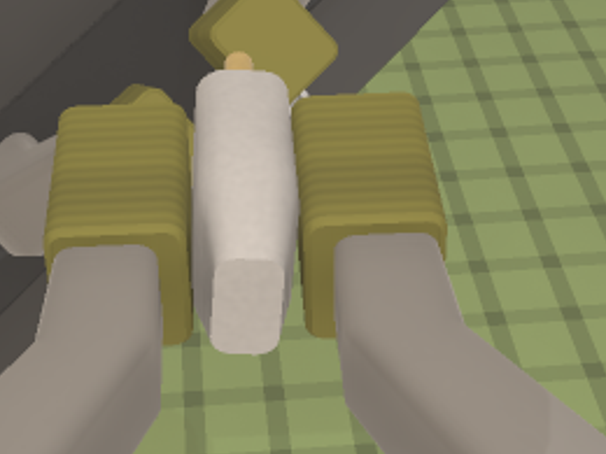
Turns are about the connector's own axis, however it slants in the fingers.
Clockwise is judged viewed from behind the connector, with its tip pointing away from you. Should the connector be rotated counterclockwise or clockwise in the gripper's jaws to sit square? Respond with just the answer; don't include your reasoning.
Counterclockwise
